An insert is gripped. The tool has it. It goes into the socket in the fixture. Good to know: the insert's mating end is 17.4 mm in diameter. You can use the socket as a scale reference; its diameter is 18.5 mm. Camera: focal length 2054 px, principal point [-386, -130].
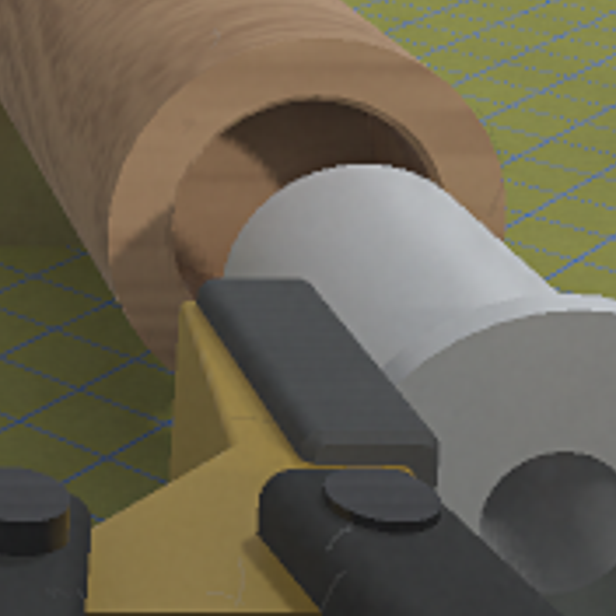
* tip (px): [353, 290]
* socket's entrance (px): [306, 229]
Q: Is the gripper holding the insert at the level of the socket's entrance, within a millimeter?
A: no
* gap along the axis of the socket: 9.4 mm
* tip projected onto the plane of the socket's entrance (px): [306, 235]
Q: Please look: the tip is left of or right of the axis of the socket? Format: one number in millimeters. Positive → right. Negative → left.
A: 0.0
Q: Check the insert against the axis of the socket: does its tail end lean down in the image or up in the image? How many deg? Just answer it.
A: 0°
